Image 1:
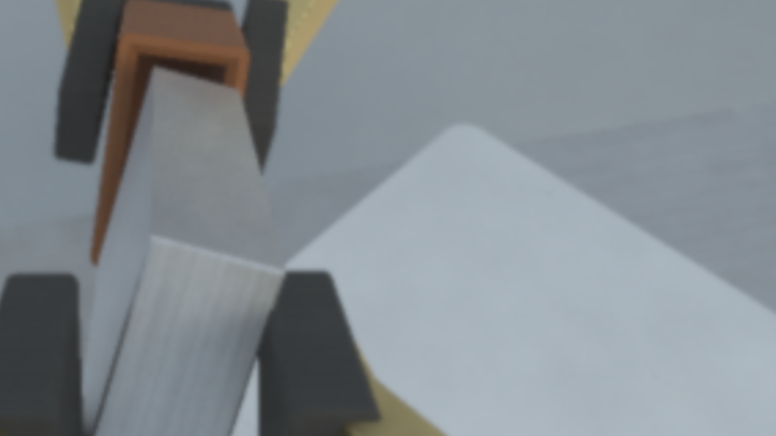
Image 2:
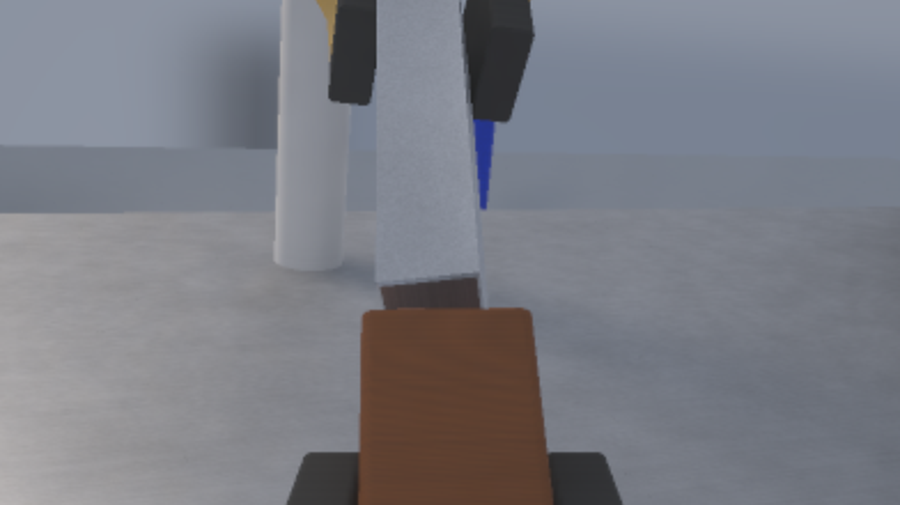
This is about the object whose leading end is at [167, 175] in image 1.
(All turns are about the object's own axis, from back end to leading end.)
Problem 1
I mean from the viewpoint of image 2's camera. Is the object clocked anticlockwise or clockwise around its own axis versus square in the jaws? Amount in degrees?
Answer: 17° anticlockwise
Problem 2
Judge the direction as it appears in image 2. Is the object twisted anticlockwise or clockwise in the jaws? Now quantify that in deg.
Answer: 17° anticlockwise
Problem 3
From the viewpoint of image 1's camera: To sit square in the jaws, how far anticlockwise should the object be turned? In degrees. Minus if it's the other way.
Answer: 17
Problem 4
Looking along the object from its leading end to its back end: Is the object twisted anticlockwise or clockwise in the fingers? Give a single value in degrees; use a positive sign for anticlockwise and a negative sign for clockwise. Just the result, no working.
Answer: 17
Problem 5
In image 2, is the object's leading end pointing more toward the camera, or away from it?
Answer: toward
